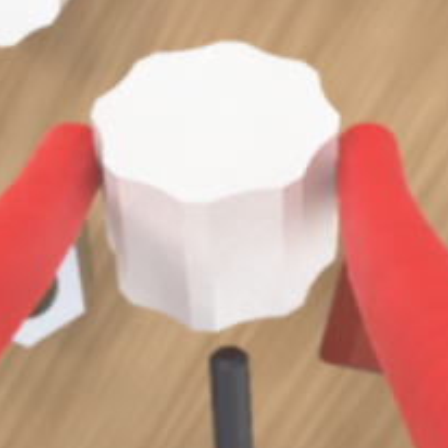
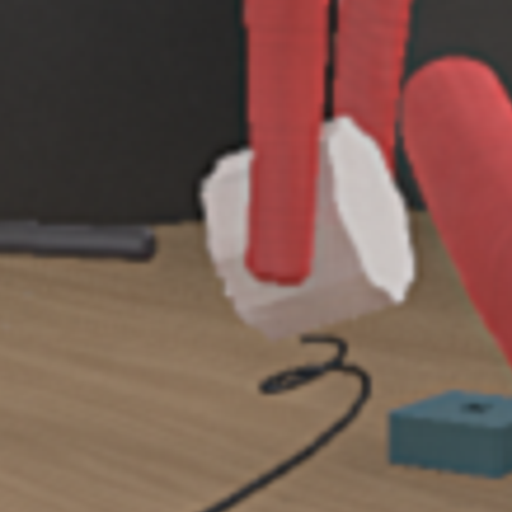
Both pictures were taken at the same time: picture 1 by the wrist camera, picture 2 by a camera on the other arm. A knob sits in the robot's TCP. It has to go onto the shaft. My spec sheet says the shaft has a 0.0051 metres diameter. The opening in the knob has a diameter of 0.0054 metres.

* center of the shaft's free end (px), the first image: (228, 352)
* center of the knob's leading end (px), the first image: (222, 243)
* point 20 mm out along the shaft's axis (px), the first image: (220, 208)
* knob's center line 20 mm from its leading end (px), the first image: (215, 119)
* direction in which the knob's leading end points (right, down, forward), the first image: [0.00, 0.80, 0.60]
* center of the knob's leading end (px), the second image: (248, 250)
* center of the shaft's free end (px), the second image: (152, 246)
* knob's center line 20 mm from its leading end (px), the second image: (369, 210)
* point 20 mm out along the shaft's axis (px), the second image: (278, 251)
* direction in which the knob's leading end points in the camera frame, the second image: [-0.86, 0.35, 0.38]
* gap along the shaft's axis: 15.2 mm
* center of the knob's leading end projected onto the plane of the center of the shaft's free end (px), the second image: (152, 246)
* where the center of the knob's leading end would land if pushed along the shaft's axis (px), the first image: (228, 352)
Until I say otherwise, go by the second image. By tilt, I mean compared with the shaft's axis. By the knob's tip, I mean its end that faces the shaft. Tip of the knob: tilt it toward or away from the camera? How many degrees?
Toward, 5°
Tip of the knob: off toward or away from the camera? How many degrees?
Away, 5°
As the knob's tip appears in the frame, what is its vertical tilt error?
Tip tilted down
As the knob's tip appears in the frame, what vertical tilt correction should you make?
Tip tilted up
